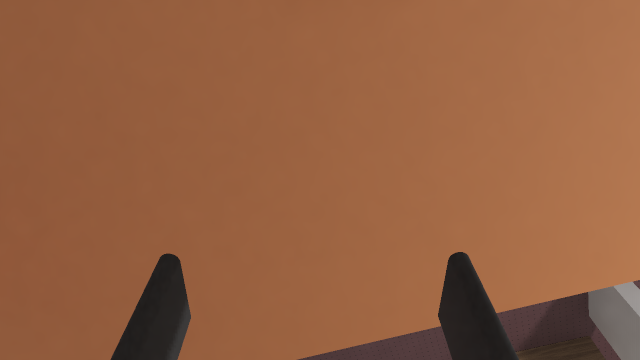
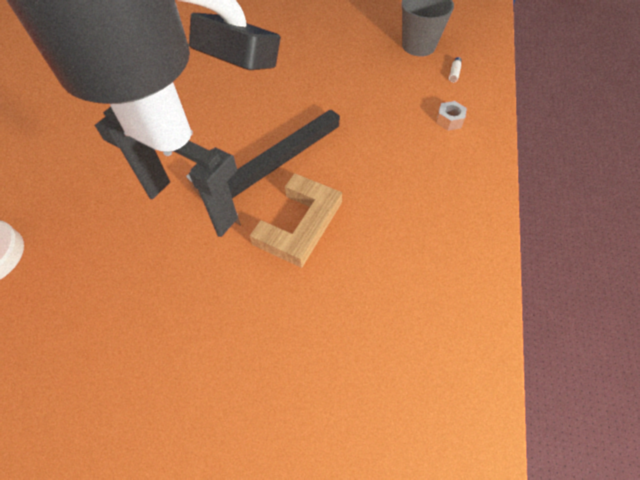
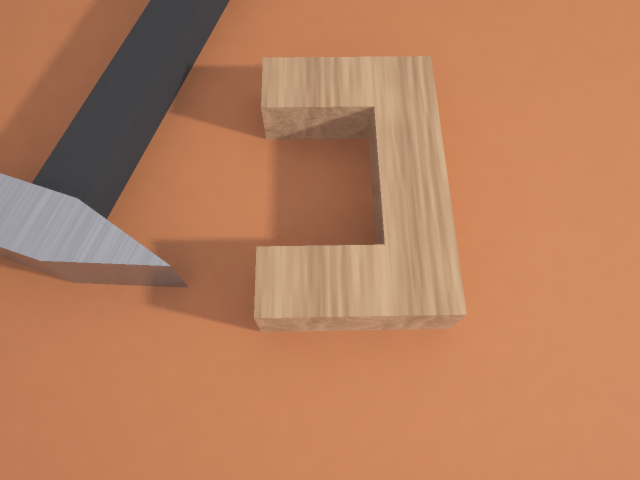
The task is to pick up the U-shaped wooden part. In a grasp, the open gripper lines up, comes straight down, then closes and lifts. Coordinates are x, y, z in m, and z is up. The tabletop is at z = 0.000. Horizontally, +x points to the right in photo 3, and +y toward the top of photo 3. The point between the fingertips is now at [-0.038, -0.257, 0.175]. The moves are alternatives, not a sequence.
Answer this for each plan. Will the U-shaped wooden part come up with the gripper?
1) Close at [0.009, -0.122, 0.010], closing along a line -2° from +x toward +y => Yes
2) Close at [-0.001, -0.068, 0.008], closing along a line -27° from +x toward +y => No
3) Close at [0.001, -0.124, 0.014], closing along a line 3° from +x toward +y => Yes
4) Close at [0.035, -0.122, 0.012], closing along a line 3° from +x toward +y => No
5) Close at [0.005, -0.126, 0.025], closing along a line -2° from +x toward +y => No
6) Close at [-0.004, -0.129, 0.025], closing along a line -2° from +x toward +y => No
